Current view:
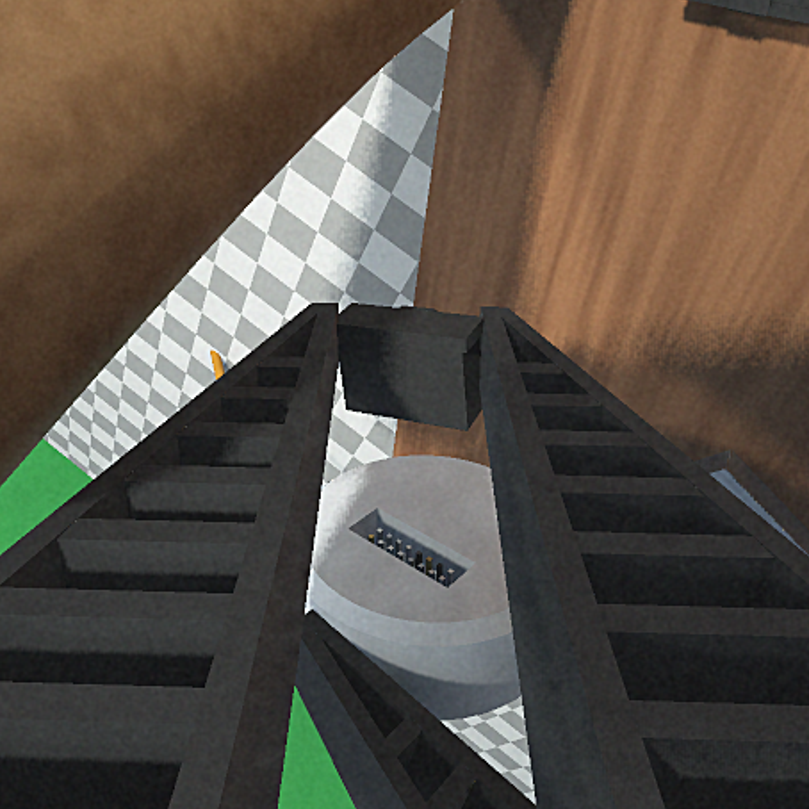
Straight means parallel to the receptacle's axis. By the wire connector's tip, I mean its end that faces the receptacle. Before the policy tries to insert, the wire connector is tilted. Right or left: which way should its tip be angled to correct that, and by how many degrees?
Left, 7 degrees
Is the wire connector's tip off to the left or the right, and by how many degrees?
The right, 7°
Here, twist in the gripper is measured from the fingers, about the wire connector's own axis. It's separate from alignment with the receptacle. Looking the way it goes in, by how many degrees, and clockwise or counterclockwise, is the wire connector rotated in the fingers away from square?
It's rotated 25° clockwise away from square.
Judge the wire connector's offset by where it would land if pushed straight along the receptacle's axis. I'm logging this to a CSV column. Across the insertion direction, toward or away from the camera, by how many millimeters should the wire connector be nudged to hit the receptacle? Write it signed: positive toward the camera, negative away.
2
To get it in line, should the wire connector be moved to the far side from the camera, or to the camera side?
To the camera side, 2 mm.
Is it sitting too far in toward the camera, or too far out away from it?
Too far out away from it
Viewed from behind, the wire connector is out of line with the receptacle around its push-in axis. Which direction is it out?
Counterclockwise
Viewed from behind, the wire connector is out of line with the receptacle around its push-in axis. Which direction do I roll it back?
Clockwise
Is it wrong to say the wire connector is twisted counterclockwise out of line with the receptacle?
No
